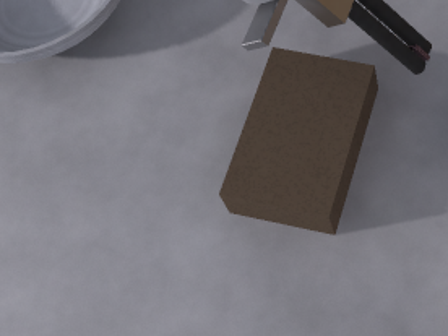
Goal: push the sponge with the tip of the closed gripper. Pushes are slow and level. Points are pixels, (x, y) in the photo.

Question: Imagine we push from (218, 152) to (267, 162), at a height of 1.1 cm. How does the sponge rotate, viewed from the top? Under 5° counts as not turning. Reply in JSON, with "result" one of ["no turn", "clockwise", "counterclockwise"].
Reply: {"result": "counterclockwise"}

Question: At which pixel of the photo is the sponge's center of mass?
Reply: (302, 138)

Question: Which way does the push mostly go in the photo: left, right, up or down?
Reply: right
